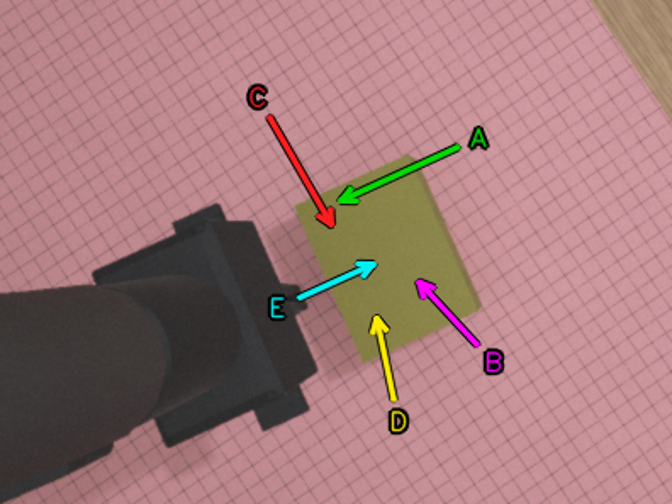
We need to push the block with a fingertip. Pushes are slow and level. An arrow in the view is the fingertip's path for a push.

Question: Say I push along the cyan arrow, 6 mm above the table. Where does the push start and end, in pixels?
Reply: From [299, 297] to [373, 264]

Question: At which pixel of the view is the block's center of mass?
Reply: [391, 257]

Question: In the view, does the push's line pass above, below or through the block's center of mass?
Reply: Through it

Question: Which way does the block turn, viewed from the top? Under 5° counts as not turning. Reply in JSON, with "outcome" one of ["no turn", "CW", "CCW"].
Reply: {"outcome": "no turn"}
